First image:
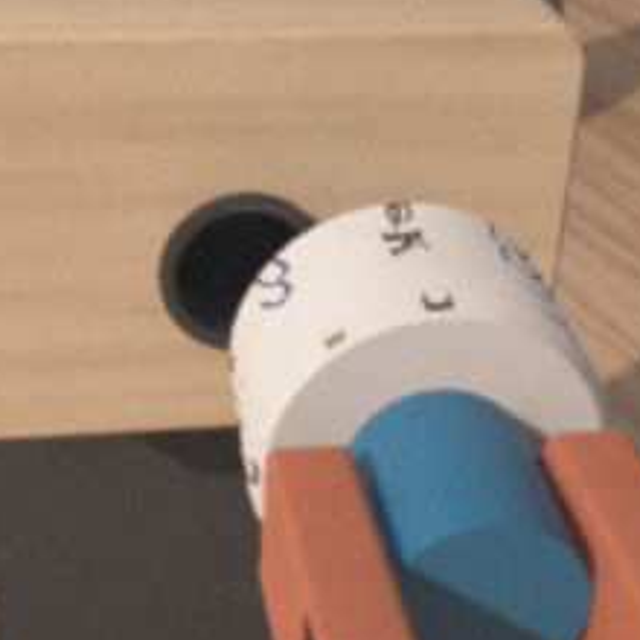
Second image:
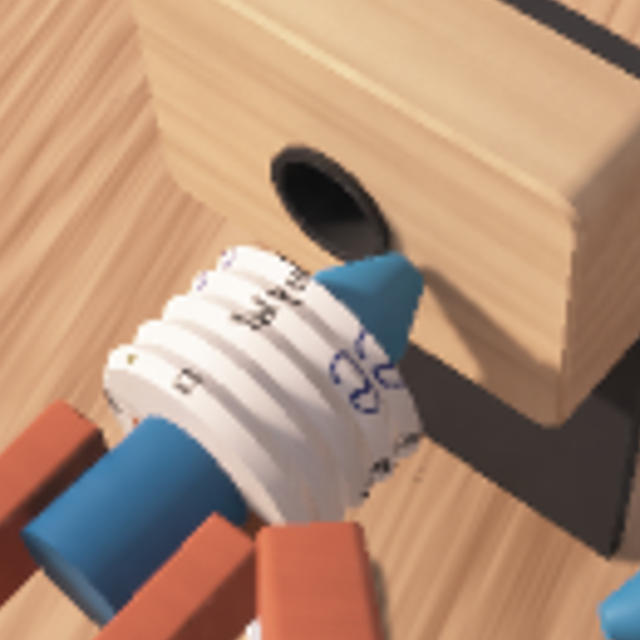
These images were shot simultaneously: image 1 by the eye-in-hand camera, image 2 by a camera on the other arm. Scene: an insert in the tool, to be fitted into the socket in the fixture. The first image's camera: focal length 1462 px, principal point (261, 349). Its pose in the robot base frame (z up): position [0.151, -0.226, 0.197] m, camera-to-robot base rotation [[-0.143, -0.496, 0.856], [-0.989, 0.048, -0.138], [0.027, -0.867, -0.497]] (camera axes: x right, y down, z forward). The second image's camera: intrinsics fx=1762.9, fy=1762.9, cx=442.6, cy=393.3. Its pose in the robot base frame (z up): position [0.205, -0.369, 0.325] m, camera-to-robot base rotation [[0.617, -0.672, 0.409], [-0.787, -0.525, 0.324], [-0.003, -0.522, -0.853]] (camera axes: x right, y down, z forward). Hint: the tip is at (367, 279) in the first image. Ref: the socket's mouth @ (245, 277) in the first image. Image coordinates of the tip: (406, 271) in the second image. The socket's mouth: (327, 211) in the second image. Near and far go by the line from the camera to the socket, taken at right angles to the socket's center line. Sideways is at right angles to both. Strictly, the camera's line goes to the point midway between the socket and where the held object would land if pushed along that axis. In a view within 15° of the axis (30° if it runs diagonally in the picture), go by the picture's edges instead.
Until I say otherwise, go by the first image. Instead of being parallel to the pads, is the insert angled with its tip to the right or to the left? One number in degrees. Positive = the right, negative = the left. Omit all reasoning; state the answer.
+3
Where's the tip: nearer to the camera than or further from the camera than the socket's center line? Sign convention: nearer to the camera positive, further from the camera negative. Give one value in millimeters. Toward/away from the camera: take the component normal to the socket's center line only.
-6
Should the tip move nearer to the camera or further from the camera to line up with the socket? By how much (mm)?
6 mm nearer
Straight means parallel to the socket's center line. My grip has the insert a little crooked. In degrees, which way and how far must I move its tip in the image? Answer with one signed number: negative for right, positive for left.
2°
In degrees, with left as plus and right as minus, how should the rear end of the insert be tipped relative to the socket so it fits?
-2°
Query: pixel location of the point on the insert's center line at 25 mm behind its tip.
(400, 373)
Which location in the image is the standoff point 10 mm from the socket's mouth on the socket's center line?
(256, 312)
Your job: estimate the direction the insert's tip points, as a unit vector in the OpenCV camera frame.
[-0.10, -0.50, 0.86]
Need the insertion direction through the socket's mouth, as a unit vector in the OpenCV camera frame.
[-0.14, -0.50, 0.86]
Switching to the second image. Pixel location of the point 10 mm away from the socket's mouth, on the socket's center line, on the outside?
(284, 252)
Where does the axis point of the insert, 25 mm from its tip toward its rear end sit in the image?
(294, 377)
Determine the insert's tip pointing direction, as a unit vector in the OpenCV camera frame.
[0.65, -0.65, 0.39]
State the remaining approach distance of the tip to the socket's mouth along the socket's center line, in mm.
1 mm
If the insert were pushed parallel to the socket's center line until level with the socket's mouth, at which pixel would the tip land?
(410, 267)
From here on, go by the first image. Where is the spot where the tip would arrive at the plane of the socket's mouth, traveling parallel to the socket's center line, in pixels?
(366, 276)
